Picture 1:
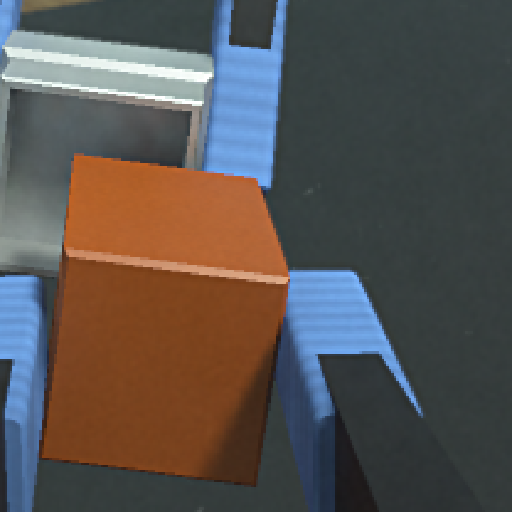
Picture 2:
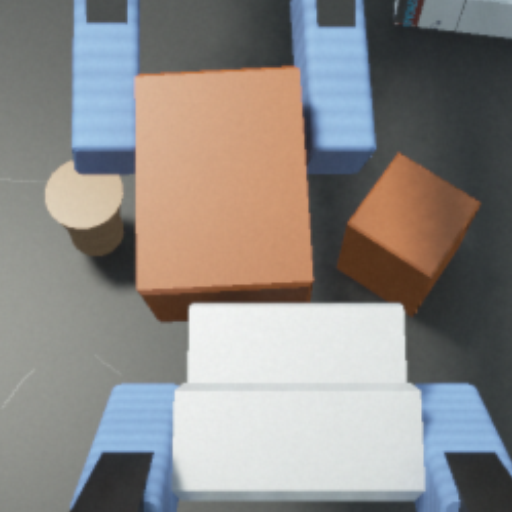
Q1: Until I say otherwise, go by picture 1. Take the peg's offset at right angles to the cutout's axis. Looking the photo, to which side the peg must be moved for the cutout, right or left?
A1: Left

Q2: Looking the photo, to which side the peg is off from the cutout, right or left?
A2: Right

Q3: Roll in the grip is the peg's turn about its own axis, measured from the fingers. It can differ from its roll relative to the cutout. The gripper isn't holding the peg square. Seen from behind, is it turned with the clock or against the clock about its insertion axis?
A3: It's turned with the clock.

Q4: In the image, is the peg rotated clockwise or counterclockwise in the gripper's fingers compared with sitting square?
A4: clockwise

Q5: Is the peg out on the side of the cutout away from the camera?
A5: Yes

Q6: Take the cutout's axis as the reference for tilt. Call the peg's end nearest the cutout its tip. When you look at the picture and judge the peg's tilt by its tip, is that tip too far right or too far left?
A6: The tip is too far left.
